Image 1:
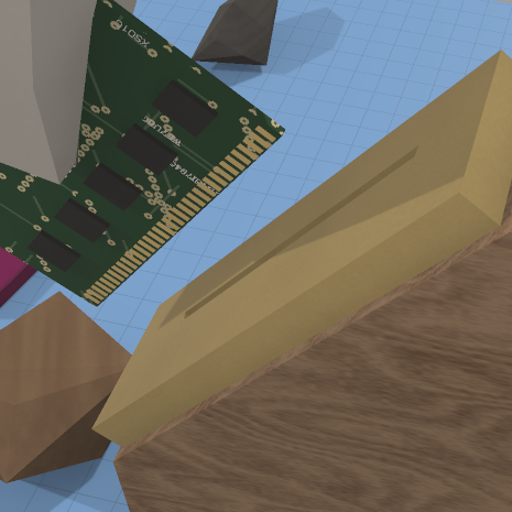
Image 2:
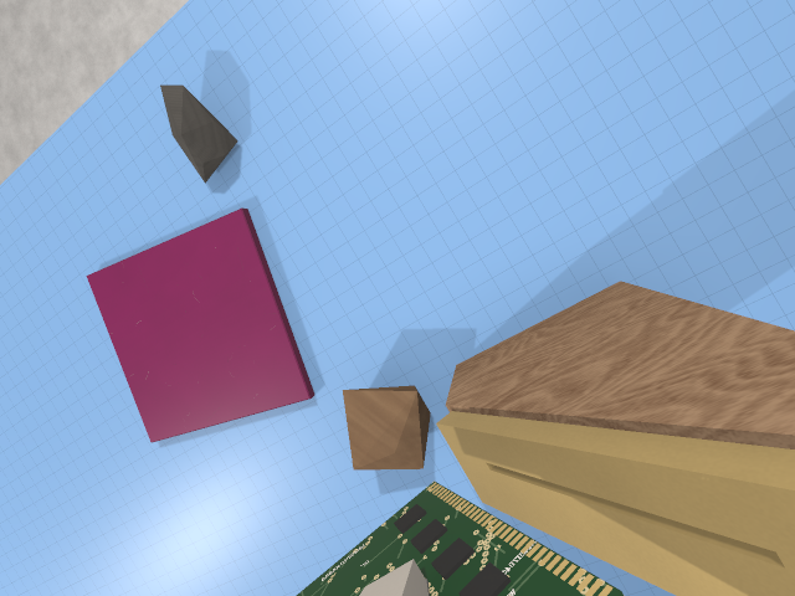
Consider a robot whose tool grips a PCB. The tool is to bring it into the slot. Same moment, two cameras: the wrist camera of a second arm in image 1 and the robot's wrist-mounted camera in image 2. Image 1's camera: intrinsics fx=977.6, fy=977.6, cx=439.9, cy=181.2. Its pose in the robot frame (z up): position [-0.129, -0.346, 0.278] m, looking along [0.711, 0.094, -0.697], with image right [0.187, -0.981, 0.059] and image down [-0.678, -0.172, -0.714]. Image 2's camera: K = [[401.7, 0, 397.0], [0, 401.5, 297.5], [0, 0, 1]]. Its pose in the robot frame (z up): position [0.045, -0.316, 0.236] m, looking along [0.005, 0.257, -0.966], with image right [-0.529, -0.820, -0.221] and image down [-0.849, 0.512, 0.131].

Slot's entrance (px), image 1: [284, 244]
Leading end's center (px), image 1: [179, 229]
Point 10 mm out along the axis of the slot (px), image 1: [240, 212]
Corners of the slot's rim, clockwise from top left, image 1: [186, 311], [416, 146], [412, 157], [181, 321]
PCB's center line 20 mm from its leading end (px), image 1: [87, 166]
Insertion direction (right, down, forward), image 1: [0.72, 0.60, 0.35]
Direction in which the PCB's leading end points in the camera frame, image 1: [0.75, 0.58, 0.32]
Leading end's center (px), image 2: [497, 519]
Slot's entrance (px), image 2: [579, 495]
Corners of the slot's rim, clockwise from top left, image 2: [486, 462], [771, 550], [780, 566], [491, 470]
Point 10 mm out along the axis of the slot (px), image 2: [551, 525]
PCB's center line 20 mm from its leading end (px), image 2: [435, 578]
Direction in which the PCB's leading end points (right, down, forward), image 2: [0.80, -0.47, 0.37]
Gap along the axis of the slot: 15 mm
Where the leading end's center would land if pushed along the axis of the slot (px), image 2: [536, 480]
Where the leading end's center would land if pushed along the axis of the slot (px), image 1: [242, 274]

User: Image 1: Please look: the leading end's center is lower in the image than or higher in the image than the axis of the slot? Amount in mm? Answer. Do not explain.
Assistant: Lower, 9 mm

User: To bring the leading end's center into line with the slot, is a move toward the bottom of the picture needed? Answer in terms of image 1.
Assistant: No

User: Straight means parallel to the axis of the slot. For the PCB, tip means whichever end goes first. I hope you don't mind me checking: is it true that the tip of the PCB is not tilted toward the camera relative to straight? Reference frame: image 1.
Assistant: No

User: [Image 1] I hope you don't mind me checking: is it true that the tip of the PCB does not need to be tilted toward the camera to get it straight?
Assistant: Yes

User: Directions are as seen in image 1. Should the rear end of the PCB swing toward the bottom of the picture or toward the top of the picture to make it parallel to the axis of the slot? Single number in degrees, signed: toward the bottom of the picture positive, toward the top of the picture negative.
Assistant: -1

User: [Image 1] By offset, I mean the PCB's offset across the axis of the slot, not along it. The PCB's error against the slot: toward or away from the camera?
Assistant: Away
